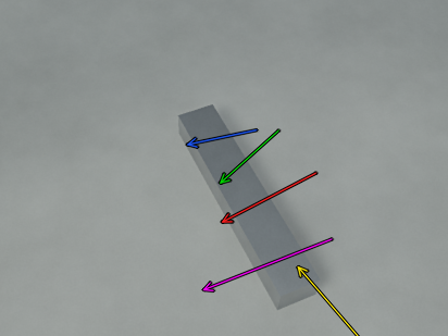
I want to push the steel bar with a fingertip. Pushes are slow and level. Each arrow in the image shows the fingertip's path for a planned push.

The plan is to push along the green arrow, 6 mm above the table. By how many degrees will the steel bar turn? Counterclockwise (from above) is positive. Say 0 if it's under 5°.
25
